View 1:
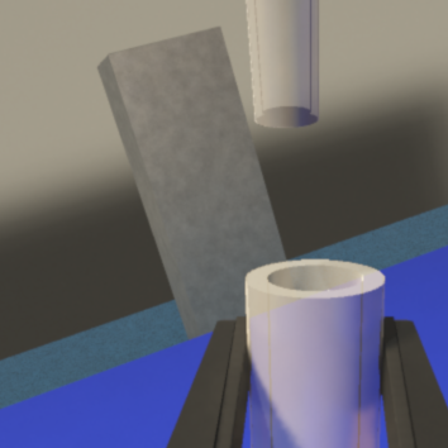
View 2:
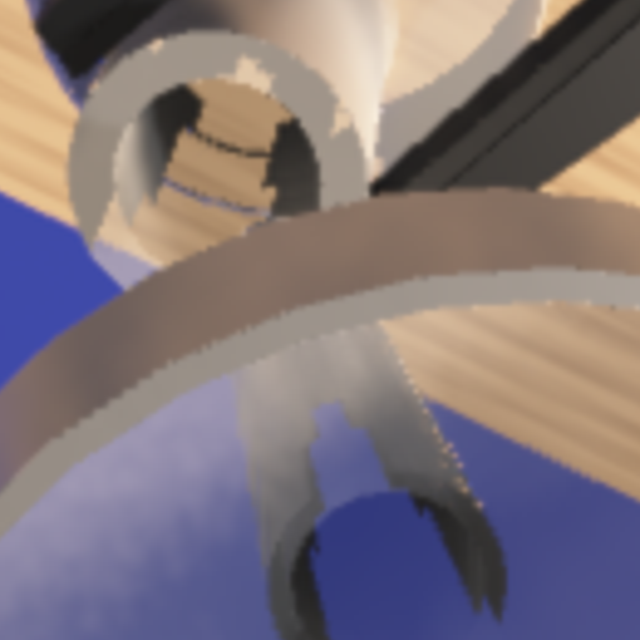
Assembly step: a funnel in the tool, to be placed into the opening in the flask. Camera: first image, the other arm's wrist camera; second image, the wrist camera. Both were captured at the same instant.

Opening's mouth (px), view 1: (315, 277)
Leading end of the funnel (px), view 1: (287, 119)
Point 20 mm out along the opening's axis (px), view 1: (315, 105)
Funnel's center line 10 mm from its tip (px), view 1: (283, 20)
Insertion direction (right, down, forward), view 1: [0.00, 0.94, 0.35]
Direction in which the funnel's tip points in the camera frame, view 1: [0.02, 0.87, 0.50]
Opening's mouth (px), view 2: (217, 182)
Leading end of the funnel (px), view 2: (283, 284)
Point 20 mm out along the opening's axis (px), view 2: (184, 293)
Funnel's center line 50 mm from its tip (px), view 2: (390, 594)
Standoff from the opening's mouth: 0.0187 m
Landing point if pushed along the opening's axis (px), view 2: (305, 181)
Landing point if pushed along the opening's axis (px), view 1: (289, 286)

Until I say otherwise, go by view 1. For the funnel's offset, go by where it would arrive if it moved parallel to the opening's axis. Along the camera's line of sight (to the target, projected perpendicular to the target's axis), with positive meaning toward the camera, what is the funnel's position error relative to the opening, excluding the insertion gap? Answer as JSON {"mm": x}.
{"mm": 3.8}

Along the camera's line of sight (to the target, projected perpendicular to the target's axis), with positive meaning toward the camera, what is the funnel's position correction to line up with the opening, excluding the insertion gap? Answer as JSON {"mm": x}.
{"mm": -3.8}

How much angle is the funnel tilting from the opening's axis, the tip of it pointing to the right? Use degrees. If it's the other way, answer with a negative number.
1.2

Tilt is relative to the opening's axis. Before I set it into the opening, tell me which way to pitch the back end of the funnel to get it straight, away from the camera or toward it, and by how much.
Away from the camera by 9.6°

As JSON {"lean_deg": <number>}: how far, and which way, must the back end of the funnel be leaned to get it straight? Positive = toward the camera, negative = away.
{"lean_deg": -9.6}
